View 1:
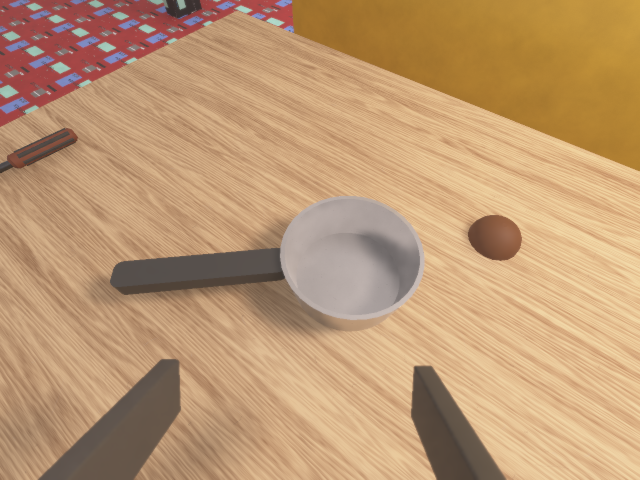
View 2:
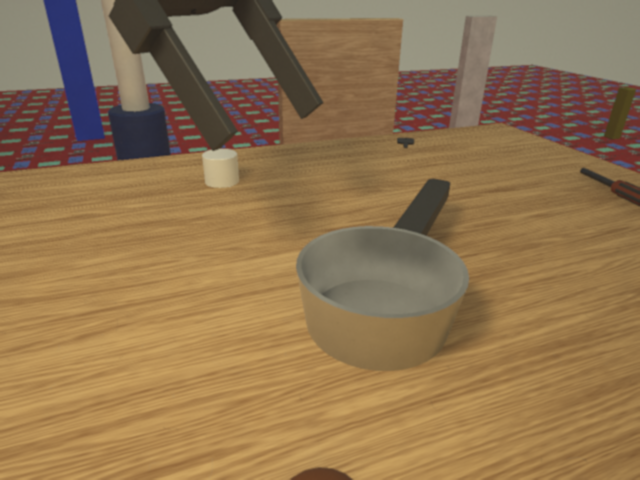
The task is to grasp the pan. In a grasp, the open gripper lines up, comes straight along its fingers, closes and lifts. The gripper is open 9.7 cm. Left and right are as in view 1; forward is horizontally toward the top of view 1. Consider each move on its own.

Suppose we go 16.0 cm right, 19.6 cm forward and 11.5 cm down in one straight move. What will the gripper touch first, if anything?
The pan

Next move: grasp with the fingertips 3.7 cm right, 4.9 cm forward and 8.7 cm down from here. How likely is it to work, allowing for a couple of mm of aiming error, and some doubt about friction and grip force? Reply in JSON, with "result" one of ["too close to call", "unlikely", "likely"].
{"result": "unlikely"}

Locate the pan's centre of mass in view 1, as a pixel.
[335, 268]
